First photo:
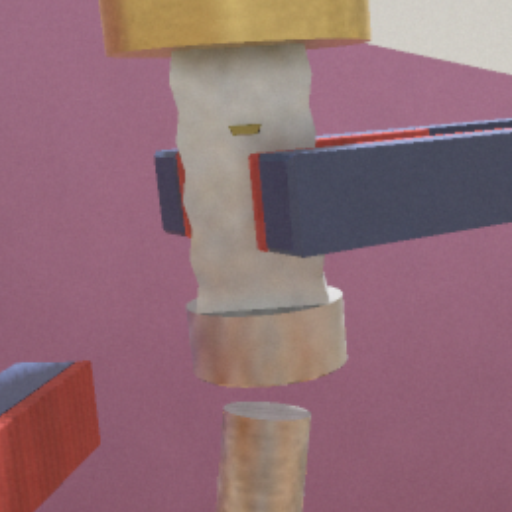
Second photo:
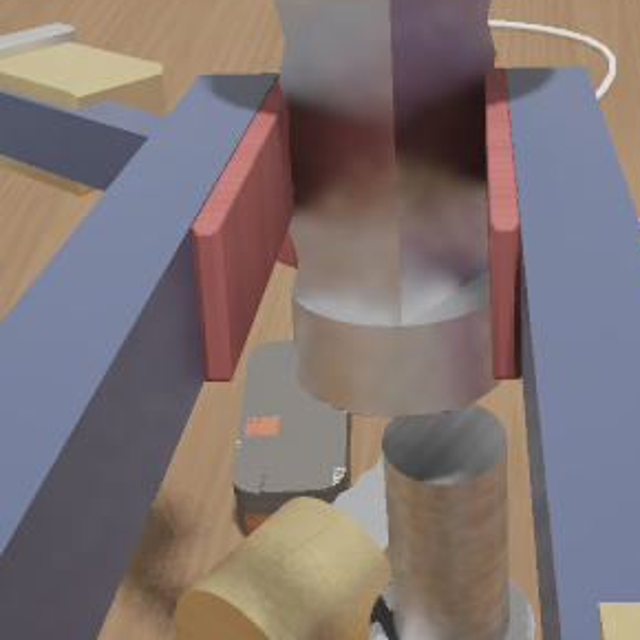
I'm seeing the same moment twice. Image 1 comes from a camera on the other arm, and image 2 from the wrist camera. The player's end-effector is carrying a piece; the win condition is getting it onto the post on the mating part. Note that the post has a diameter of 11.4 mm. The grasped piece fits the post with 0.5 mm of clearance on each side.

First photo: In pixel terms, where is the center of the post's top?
[267, 410]

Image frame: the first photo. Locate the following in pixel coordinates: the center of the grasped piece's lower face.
[271, 365]

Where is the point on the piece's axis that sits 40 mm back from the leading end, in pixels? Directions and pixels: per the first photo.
[238, 25]

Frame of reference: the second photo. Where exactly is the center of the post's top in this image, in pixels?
[444, 439]

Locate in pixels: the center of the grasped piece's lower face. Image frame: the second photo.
[402, 366]

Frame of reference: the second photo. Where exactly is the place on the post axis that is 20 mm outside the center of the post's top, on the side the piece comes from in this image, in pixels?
[437, 254]

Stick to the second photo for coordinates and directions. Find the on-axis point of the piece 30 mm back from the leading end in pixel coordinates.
[389, 41]

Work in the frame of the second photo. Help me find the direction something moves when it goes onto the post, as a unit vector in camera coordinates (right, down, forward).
[0.05, 0.89, 0.45]

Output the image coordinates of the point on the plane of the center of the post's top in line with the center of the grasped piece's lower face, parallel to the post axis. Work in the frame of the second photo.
[405, 423]

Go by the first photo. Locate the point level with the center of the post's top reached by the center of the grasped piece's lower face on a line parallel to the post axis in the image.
[266, 417]

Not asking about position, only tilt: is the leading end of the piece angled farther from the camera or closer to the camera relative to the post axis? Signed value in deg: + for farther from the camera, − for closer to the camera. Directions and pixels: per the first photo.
6

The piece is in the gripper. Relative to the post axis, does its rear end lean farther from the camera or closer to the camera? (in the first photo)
Closer

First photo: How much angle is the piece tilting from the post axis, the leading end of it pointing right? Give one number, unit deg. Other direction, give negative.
10

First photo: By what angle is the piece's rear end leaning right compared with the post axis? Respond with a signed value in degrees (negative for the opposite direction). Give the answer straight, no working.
-10

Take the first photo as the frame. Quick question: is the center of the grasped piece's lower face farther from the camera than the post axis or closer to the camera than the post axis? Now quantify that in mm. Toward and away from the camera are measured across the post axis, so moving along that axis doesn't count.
Closer, 4.2 mm

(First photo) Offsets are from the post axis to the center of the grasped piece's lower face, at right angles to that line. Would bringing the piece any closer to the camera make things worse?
Yes
